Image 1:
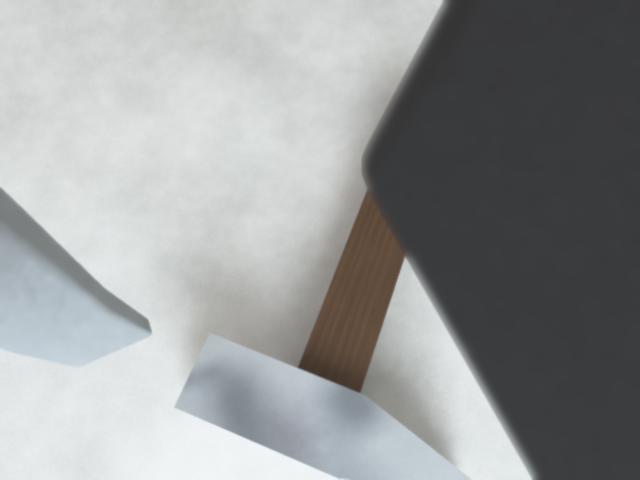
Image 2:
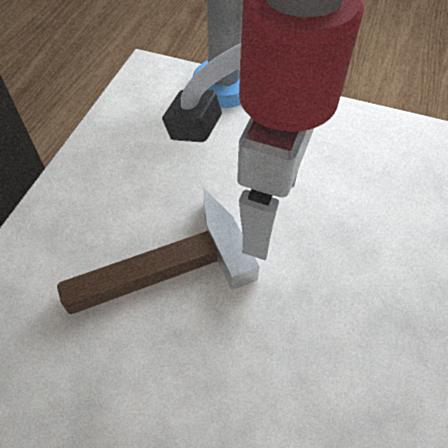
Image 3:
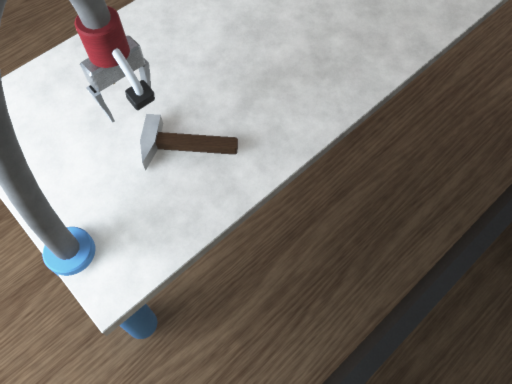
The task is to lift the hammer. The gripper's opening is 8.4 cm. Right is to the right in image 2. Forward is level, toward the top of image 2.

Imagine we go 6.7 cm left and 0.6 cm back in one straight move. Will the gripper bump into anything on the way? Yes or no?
No
